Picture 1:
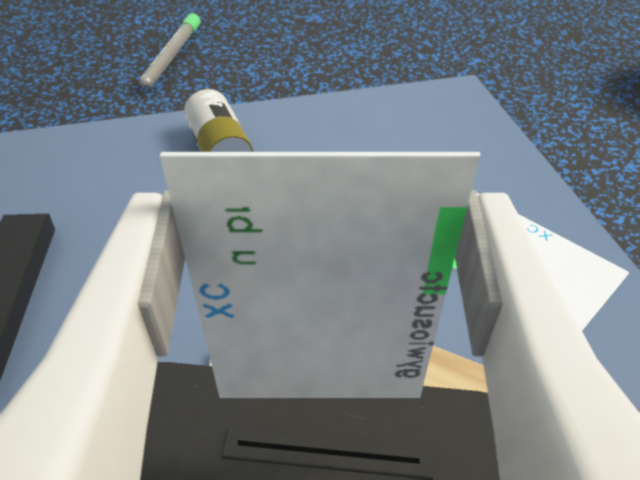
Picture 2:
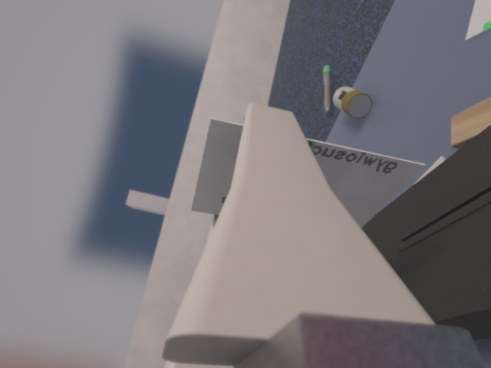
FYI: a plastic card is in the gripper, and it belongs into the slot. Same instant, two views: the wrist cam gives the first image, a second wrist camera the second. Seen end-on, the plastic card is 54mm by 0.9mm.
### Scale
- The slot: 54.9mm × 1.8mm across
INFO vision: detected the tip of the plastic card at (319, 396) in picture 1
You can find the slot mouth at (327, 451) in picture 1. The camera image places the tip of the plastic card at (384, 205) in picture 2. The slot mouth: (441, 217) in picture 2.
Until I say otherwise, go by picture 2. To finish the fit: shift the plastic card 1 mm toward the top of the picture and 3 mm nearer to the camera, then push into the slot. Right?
No. Tilt the plastic card's rear end 4 degrees toward the top of the picture and 3 degrees further from the camera, pivoting on its tip. Roll it 6 degrees clockwise, as seen from its rear end. Then make that move, and push it straight in.
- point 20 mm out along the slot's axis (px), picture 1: (328, 416)
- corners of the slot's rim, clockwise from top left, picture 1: (239, 440), (418, 458), (418, 463), (238, 445)
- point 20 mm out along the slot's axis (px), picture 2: (403, 207)
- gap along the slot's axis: 28 mm
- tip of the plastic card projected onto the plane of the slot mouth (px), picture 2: (436, 218)
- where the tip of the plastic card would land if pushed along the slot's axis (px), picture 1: (319, 447)
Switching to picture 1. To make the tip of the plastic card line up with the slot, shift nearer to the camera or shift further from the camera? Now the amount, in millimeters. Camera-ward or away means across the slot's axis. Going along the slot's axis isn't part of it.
nearer, 1 mm
